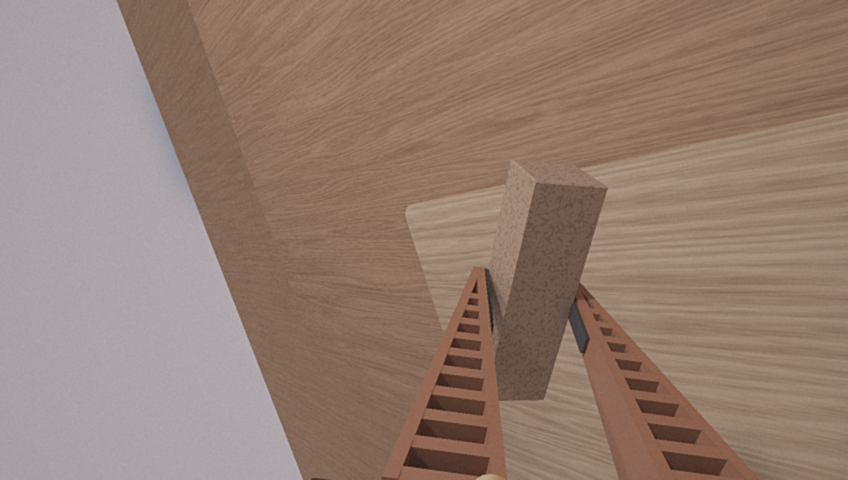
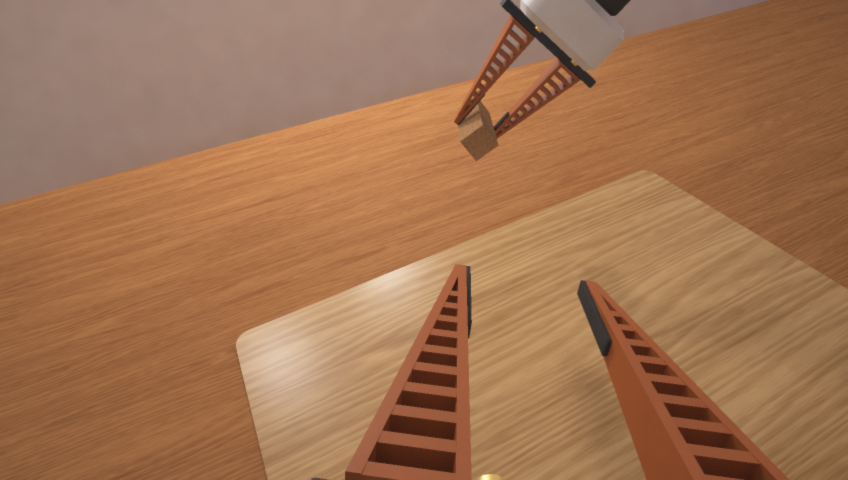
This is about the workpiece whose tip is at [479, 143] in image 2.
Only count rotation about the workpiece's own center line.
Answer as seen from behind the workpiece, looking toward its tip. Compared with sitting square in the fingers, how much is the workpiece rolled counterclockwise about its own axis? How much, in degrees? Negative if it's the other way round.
13
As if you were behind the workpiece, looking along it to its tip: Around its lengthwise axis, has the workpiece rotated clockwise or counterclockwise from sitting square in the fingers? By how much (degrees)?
counterclockwise, 13 deg
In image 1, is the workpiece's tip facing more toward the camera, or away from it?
away
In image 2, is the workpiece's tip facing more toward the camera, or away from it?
toward
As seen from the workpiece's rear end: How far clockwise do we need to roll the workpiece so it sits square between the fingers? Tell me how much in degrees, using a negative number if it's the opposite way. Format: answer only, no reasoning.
13
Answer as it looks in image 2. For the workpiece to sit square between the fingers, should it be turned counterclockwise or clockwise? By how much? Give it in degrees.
counterclockwise, 13 deg
